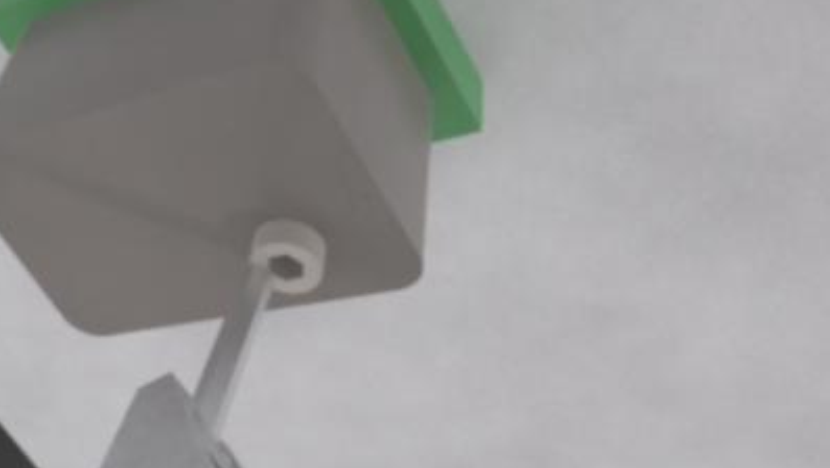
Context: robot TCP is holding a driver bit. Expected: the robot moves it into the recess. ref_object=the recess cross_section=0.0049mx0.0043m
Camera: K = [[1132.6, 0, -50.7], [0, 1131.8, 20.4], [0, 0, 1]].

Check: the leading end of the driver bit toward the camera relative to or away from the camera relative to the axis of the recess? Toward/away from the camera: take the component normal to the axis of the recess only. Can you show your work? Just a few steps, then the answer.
Tip at [259, 275], recess at [285, 268]
Gap along the axis ≈ 0.5 mm
Pushed straight in, it lands at [259, 272]
Its miss has a component of 10.3 px away from the camera
Scale that way ≈ 5.23 px/mm
Offset = 10.3 / 5.23 = 2.0 mm
Final answer: Away
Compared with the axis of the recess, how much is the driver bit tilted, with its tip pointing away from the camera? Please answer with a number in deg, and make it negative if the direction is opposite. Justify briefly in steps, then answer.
If it were straight, the driver bit would be seen about 48° from end-on
It's seen about 38° from end-on
Its back end leans 48 - 38 = 10° toward the camera, so its tip points away from the camera
Final answer: +10
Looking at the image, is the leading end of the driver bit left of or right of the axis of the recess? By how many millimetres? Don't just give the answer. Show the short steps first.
Tip at [259, 275], recess at [285, 268]
Gap along the axis ≈ 0.5 mm
Pushed straight in, it lands at [259, 272]
Its miss has a component of 24.3 px left
Scale that way ≈ 8.09 px/mm
Offset = 24.3 / 8.09 = 3.0 mm
Final answer: Left, 3.0 mm
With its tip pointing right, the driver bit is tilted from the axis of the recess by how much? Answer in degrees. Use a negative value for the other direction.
+5
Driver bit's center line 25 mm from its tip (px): [210, 404]
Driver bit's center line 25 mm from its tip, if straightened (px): [226, 437]
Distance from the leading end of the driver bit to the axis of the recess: 3.6 mm
